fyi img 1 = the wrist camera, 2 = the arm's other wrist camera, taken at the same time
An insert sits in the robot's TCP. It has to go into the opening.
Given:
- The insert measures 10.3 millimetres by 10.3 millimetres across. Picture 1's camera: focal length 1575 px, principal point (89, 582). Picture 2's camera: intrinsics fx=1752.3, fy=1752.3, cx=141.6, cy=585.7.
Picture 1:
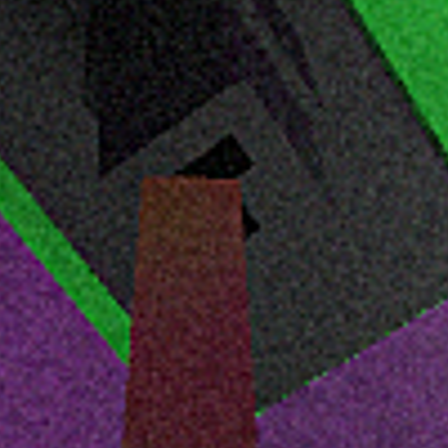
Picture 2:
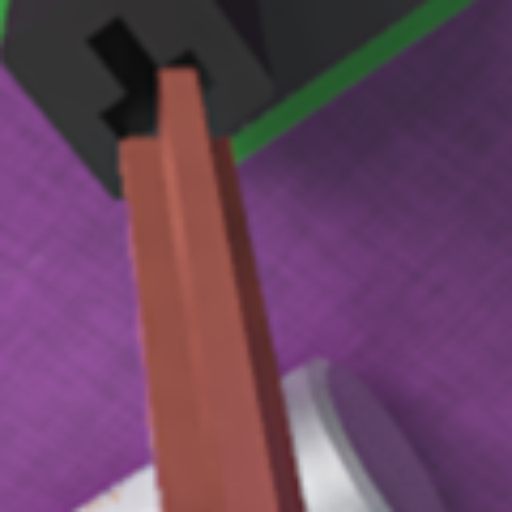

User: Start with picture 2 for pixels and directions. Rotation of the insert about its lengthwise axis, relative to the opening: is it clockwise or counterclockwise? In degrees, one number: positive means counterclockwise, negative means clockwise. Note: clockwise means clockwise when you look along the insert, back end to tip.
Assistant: -37
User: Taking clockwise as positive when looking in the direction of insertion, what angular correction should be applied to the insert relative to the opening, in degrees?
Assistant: -37°
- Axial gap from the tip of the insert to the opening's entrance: 9.0 mm
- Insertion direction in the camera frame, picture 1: [0.01, -0.59, 0.81]
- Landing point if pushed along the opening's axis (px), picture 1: (185, 190)
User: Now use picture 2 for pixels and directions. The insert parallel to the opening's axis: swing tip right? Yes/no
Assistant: Yes
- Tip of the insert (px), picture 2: (176, 121)
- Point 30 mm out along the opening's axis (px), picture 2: (139, 207)
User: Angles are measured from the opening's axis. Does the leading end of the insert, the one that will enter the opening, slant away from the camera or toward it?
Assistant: toward
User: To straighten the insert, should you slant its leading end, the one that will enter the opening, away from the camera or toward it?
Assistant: away
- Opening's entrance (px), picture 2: (136, 73)
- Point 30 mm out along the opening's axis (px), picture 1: (235, 324)
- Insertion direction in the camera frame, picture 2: [-0.01, -0.61, 0.79]
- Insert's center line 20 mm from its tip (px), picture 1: (188, 300)
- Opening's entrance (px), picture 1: (218, 201)
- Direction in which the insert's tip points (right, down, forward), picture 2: [-0.06, -0.64, 0.77]
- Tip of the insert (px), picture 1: (189, 223)
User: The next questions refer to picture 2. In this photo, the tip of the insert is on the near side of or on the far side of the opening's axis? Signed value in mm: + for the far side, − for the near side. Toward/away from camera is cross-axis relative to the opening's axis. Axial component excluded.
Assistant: 1.4
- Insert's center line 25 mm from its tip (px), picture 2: (197, 252)
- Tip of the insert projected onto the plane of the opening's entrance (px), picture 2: (174, 85)
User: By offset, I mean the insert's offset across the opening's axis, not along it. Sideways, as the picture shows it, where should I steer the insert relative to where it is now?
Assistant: Further left
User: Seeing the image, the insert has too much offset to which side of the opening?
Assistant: The right
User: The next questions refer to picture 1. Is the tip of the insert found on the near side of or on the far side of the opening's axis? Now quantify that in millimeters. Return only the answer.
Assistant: Near side, 1.8 mm
